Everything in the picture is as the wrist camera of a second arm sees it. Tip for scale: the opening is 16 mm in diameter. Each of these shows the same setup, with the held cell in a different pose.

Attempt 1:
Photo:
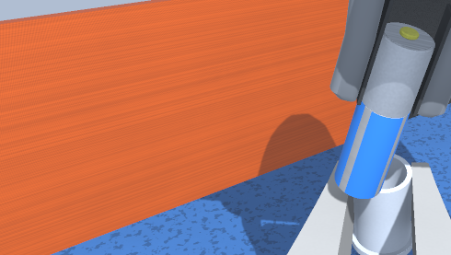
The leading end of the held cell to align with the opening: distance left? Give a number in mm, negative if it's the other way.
-7.6

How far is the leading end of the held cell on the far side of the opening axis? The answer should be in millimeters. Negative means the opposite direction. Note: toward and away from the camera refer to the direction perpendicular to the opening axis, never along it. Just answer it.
-14.9

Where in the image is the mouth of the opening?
[382, 171]

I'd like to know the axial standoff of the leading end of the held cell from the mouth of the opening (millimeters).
9.6

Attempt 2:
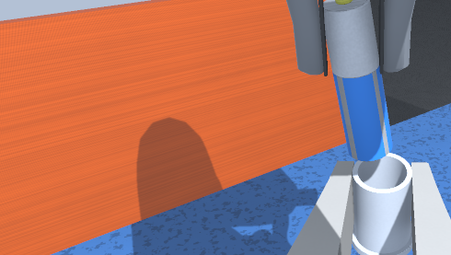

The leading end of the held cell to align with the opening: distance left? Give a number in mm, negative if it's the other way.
-3.7

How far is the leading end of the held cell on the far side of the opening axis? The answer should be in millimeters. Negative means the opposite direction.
0.1

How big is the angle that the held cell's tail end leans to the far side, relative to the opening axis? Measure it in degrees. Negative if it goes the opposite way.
4

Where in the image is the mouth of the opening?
[382, 171]

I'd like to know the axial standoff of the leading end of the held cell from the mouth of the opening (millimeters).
9.5

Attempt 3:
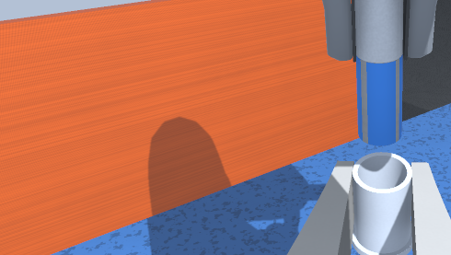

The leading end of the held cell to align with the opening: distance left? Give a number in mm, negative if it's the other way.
-0.7

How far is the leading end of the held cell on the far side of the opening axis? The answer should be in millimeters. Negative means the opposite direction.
6.1

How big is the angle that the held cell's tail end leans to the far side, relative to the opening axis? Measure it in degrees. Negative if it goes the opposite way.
4

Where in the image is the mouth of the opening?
[382, 171]

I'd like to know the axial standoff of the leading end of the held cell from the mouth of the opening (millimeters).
10.4

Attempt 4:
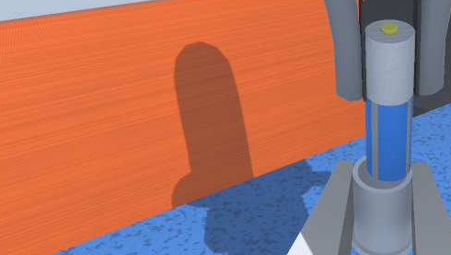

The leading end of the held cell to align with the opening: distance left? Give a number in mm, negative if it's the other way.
2.0

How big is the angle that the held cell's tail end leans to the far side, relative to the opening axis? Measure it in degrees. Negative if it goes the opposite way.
-2

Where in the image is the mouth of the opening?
[382, 171]

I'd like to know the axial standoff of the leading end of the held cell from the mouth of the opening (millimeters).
2.2

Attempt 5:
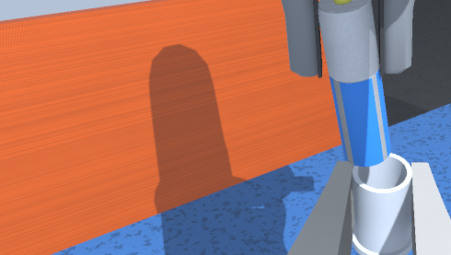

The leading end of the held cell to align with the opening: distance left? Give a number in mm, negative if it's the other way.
-4.5

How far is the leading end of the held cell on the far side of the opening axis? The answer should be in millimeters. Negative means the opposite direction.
-7.7

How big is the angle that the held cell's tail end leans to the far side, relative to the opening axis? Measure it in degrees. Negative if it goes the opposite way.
0

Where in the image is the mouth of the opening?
[382, 171]

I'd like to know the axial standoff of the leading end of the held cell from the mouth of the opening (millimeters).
14.8

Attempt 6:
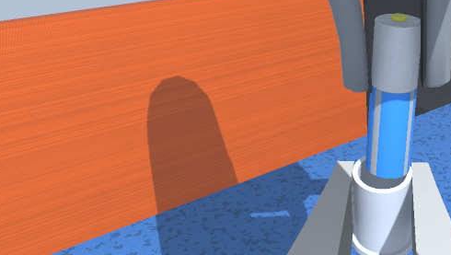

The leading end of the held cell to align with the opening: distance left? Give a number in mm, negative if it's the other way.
1.6

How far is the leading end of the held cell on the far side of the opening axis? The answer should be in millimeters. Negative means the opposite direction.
0.6

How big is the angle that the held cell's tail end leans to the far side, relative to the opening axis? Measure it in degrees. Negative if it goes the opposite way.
10

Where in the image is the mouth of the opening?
[382, 171]

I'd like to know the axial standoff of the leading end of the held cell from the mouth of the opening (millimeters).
1.3

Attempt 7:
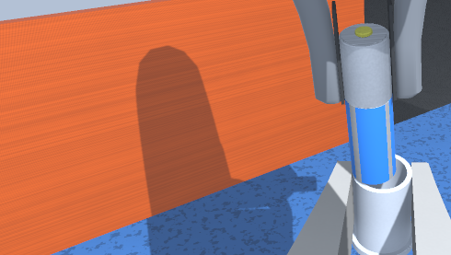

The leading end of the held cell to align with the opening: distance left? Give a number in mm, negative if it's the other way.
-2.7

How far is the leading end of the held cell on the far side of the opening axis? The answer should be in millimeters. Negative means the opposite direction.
-0.2

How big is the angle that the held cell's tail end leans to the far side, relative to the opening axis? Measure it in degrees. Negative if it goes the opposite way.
0

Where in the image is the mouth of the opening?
[382, 171]

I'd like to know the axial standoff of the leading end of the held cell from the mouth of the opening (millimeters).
0.9
